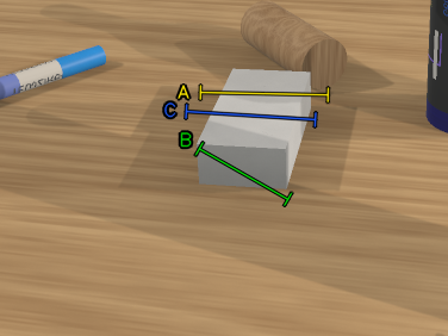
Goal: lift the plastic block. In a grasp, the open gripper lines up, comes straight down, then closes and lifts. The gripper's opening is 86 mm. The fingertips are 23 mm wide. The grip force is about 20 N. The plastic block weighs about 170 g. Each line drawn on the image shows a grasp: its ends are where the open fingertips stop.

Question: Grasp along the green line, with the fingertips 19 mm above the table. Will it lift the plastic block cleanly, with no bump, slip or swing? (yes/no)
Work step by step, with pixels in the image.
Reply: Open fingertips: (199, 148) and (287, 199)
Way in: a finger hits the plastic block at (201, 134).
Answer: no
